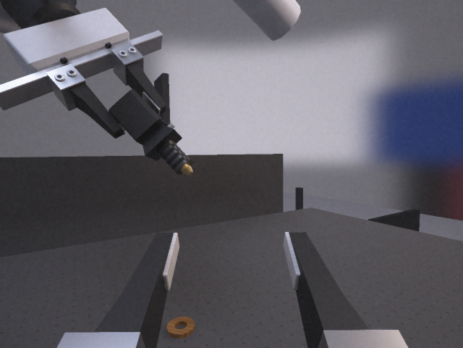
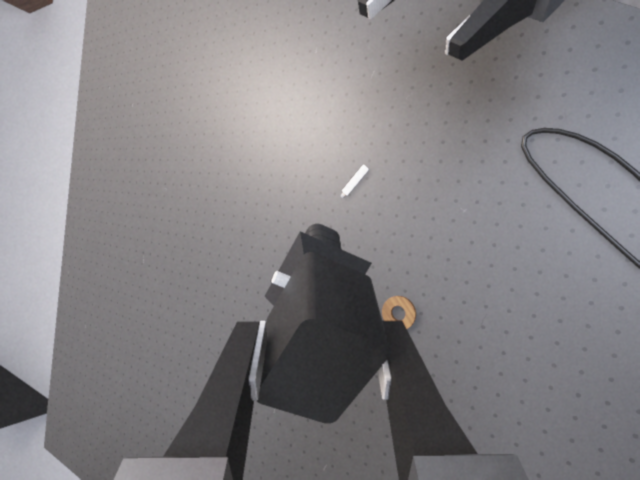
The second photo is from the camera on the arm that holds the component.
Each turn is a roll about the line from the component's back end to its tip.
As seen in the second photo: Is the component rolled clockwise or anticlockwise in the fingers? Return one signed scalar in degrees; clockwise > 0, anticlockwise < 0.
+28
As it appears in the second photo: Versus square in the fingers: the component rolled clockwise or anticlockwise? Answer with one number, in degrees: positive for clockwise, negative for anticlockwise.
+28
